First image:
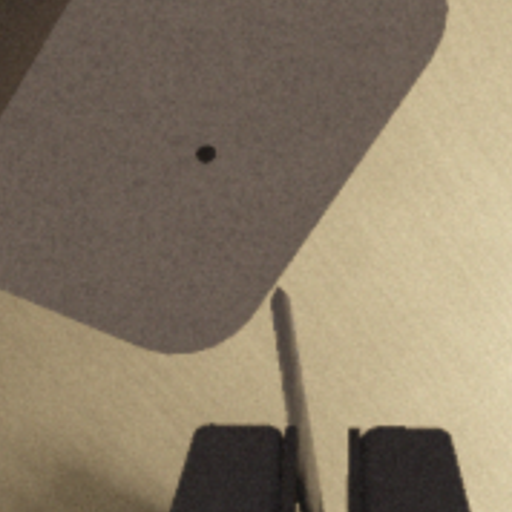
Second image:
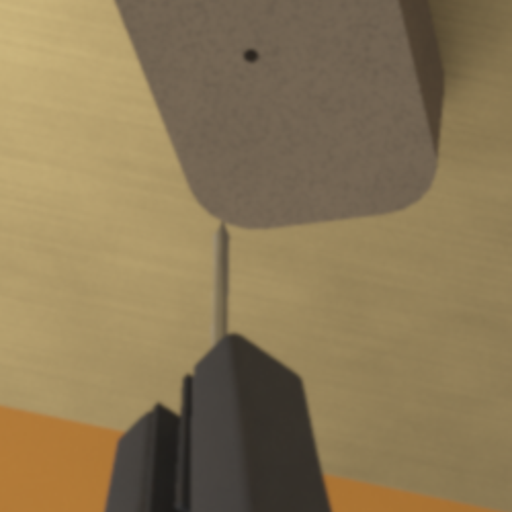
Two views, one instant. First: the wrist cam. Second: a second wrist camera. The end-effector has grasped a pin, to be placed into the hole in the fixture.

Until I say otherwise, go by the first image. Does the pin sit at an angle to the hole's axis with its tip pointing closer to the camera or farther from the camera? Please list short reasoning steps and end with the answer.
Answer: Tip at (278, 286)
30 mm back along its center line: (298, 424)
If it were straight, that would be at (340, 440)
The difference has a component of 27.7 px closer to the camera
At about 7.65 px/mm, that's 27.7 / 7.65 = 3.6 mm
Its tail end leans asin(3.6 / 30) = 7° that way, so its tip points farther from the camera
Answer: Farther
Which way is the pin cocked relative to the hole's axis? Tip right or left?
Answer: Right
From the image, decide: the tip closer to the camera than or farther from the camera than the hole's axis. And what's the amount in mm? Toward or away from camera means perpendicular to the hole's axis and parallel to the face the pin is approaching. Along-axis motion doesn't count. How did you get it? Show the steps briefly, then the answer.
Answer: The first image: tip at (278, 286), hole at (206, 154)
The second image: tip at (222, 222), hole at (251, 56)
Let g be the gap along the axis, d the offset away from the first image's camera, and s the offset to the right in the first image
s ≈ 2.2 mm
In the first image it looks 17.0 mm out along the axis: 0.49 g + 0.87 d - 0.01 s = 17.0
In the second image it looks 24.6 mm out along the axis: 0.57 g - 0.14 d + 0.81 s = 24.6
Solving: g = 39.4 mm, d = -2.6 mm
Answer: 2.6 mm closer
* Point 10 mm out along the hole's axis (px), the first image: (220, 190)
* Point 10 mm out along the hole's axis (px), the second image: (241, 90)
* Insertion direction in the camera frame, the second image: [0.17, -0.72, 0.67]
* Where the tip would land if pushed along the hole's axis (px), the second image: (261, 72)
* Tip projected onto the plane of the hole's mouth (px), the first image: (215, 131)
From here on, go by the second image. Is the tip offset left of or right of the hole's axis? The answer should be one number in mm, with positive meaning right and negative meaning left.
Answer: 2.3
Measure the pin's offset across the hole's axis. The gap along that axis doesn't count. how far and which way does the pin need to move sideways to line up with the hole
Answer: 2.3 mm left
